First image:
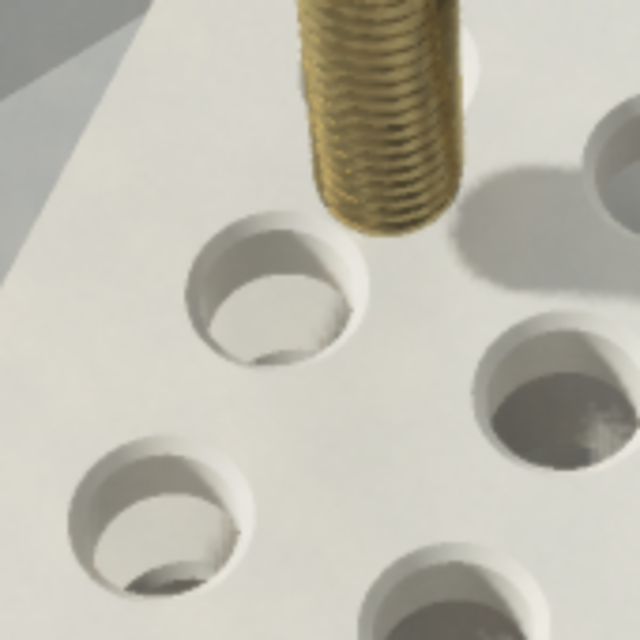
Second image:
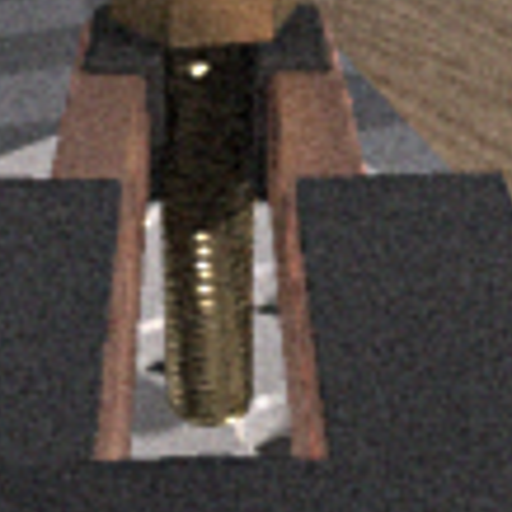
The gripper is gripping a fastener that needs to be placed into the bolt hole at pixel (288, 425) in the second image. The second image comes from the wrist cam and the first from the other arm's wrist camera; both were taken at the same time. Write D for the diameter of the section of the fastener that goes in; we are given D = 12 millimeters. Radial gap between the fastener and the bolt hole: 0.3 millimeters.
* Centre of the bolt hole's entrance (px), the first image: x=276, y=290
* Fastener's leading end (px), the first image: x=389, y=176
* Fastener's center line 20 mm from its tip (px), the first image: x=379, y=26
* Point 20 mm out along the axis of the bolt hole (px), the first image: x=259, y=151
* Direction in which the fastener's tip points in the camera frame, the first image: [0.12, 0.34, 0.93]
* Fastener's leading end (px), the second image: x=209, y=401
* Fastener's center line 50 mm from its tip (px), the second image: x=206, y=73
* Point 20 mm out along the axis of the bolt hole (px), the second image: x=292, y=315
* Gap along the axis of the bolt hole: 6.4 mm
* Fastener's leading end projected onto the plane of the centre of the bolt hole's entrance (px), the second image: x=210, y=434
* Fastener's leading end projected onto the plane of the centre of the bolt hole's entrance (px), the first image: x=392, y=220

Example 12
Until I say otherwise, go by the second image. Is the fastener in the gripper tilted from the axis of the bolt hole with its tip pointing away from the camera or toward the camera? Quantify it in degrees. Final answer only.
0.0°

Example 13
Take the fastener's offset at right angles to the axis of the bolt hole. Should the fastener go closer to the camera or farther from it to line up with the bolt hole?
Farther

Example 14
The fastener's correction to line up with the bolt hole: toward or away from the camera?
Away

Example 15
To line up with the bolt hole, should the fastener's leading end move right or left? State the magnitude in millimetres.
Right, 10.8 mm

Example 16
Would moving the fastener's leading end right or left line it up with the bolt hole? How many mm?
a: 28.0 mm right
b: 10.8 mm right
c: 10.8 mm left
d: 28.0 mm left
b
